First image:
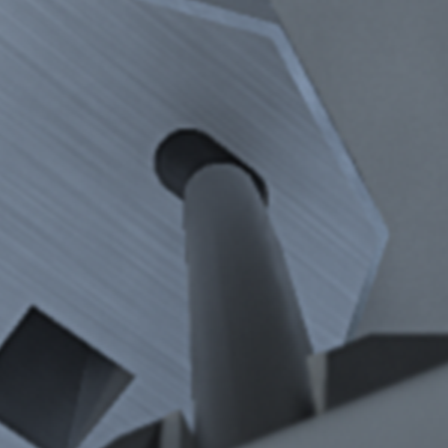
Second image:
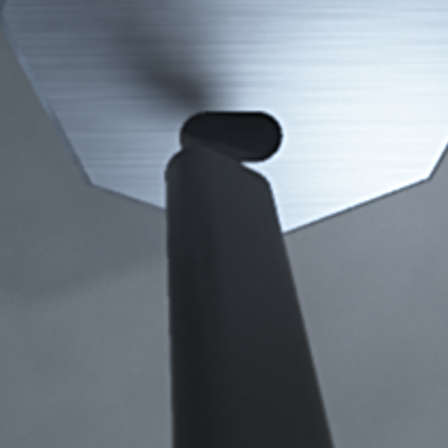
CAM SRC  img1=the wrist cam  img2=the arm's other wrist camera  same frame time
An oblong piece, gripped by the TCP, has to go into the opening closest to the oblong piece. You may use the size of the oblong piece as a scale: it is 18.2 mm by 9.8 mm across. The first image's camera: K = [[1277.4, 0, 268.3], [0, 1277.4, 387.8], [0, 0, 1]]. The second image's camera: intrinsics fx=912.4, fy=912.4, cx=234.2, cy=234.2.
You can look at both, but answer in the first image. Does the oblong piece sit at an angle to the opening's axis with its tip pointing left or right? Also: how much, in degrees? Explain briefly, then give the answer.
Tip at (233, 229)
50 mm back along its center line: (258, 361)
If it were straight, that would be at (246, 375)
The difference has a component of 11.9 px right
At about 10.46 px/mm, that's 11.9 / 10.46 = 1.1 mm
Its back end leans asin(1.1 / 50) = 1° that way, so its tip points left
So: 1 degree left
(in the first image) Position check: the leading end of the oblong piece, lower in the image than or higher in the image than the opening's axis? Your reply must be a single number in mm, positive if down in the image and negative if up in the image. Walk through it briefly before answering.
Tip at (233, 229), opening at (211, 180)
Gap along the axis ≈ 18.6 mm
Pushed straight in, it lands at (230, 193)
Its miss has a component of 12.9 px down in the image
Scale that way ≈ 6.78 px/mm
Offset = 12.9 / 6.78 = 1.9 mm
So: 1.9
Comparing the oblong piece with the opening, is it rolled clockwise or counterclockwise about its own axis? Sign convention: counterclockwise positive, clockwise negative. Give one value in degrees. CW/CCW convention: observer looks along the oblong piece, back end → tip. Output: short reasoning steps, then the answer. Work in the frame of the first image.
Across its tip, its midline runs from (199, 244) to (267, 214)
Matched to the opening, that would run from (211, 257) to (256, 200)
So it's rolled about 28° clockwise
So: -28
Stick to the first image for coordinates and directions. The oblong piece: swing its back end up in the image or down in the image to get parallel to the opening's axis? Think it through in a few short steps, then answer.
Tip at (233, 229)
50 mm back along its center line: (258, 361)
If it were straight, that would be at (246, 375)
The difference has a component of 13.8 px up in the image
At about 9.68 px/mm, that's 13.8 / 9.68 = 1.4 mm
Its back end leans asin(1.4 / 50) = 2° that way, so its tip points down in the image
So: Down
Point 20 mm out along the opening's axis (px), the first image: (213, 218)
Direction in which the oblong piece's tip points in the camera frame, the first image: [-0.07, -0.37, 0.93]
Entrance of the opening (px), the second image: (231, 137)
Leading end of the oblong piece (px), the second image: (219, 185)
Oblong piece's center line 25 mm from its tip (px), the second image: (231, 272)
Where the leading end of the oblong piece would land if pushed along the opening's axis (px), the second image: (212, 139)
